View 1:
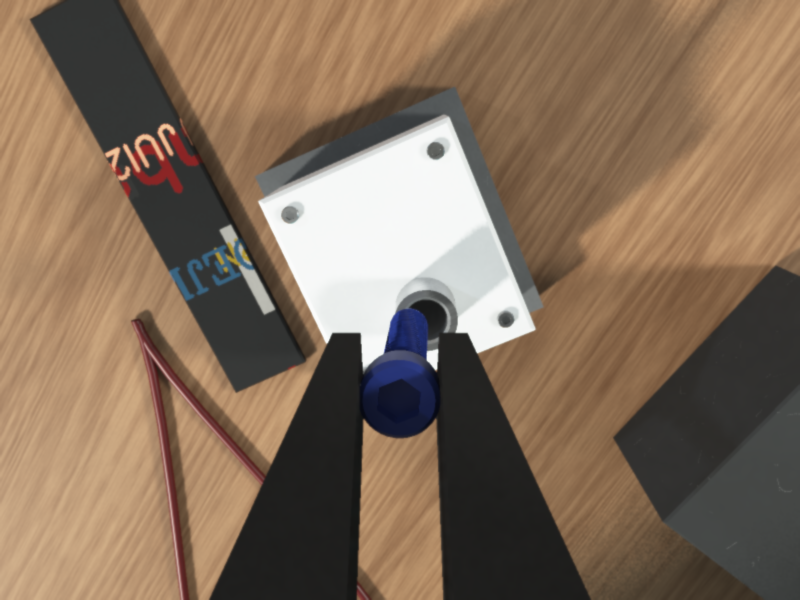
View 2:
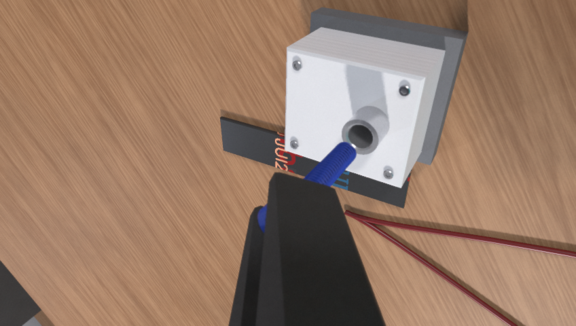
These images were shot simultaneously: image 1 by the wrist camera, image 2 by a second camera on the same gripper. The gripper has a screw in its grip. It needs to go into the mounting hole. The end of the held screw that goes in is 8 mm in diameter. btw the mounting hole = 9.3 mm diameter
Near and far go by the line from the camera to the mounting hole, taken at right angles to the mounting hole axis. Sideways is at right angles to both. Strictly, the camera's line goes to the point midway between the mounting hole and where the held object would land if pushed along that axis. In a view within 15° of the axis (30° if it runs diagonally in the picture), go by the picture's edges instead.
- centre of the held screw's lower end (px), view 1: (408, 326)
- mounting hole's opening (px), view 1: (426, 321)
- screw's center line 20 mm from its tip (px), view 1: (405, 354)
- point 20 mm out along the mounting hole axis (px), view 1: (427, 350)
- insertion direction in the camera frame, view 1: [0.02, -0.25, 0.97]
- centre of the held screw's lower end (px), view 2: (346, 151)
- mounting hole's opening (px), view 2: (359, 137)
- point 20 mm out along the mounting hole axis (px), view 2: (336, 165)
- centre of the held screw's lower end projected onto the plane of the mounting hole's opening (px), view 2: (353, 143)
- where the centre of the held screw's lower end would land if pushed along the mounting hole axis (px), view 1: (409, 318)
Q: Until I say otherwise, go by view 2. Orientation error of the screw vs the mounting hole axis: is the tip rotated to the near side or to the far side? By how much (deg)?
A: near side, 2 deg
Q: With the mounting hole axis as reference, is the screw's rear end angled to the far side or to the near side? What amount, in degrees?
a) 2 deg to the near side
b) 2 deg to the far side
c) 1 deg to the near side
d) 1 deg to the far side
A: b
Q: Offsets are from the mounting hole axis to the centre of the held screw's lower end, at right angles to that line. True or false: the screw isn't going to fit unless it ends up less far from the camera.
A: True
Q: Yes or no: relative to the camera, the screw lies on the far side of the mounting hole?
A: Yes
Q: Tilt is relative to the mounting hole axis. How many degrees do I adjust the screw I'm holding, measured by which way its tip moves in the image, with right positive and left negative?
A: -2°
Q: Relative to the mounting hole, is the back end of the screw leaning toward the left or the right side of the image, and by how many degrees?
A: Toward the left side, 2 degrees
